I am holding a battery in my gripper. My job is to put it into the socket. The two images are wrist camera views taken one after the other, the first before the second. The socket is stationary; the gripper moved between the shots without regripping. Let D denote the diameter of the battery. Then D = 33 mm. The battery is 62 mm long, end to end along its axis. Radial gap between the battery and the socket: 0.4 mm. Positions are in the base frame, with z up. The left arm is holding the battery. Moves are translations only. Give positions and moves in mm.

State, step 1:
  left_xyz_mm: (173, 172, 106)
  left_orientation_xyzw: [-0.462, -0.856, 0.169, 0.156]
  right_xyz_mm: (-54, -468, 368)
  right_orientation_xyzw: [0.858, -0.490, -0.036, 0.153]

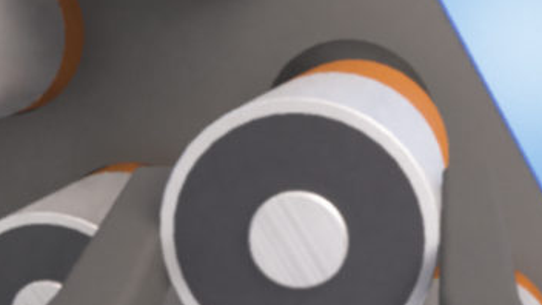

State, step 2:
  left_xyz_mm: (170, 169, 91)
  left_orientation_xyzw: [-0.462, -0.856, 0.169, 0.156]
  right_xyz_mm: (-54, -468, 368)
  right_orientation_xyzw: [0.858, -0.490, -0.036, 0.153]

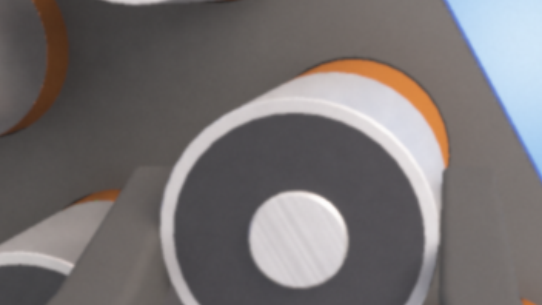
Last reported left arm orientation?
[-0.462, -0.856, 0.169, 0.156]

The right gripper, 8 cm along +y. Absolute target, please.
(-54, -388, 368)
